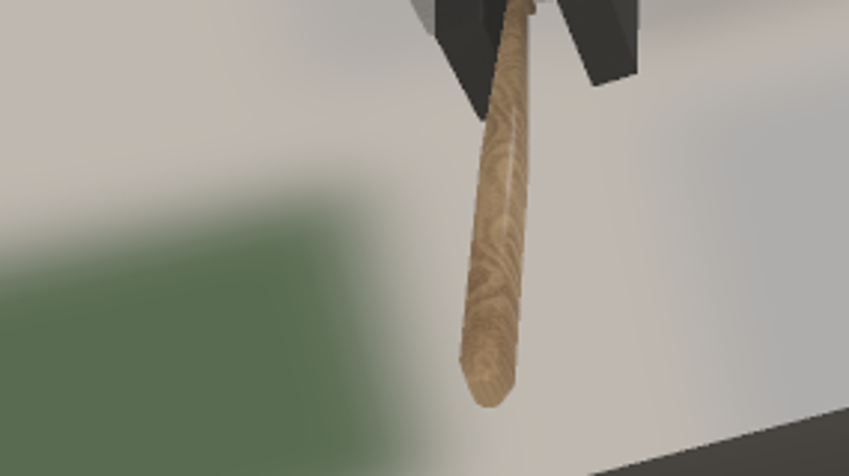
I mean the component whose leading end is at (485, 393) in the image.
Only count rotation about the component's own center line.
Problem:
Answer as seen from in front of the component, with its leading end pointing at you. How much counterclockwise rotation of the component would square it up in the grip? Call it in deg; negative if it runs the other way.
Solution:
+8

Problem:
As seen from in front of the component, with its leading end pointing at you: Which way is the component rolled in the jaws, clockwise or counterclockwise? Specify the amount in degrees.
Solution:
clockwise, 8°
